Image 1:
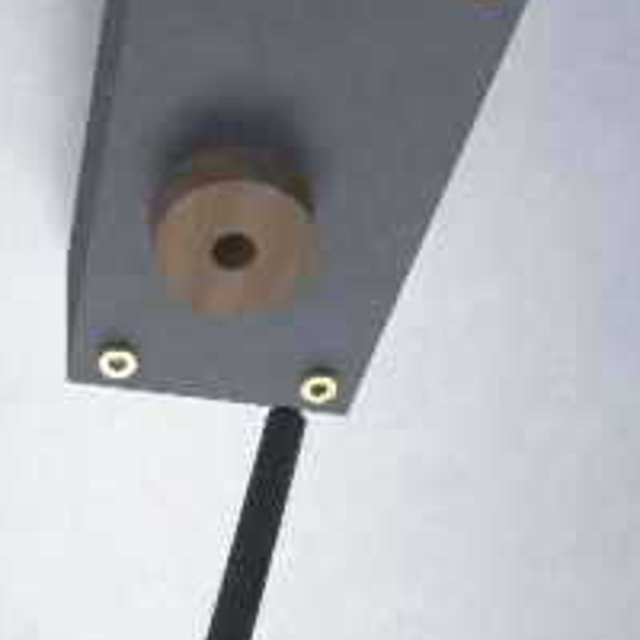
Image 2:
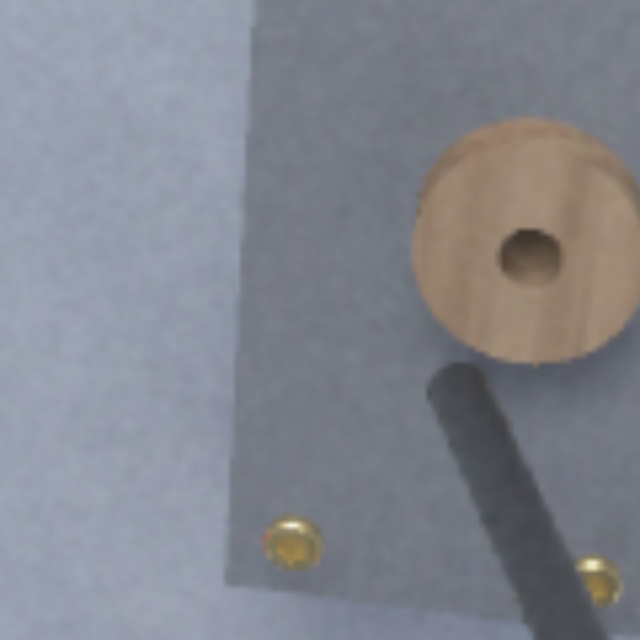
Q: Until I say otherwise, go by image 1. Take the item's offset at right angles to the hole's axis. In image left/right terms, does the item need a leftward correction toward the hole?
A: Yes
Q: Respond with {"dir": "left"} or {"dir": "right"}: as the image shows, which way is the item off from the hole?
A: {"dir": "right"}
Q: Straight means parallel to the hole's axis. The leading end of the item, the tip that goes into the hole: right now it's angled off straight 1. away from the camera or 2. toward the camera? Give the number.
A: 1
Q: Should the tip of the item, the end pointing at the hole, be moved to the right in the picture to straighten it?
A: No
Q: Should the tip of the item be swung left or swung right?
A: It should be swung left.
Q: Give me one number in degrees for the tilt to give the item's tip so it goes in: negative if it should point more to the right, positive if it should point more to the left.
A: +15.5°
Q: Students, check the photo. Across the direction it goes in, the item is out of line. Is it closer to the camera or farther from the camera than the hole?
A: Farther
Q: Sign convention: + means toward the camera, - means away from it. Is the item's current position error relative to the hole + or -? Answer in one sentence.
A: The error is -.
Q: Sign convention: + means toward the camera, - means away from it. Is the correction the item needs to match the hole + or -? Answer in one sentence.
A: The correction is +.
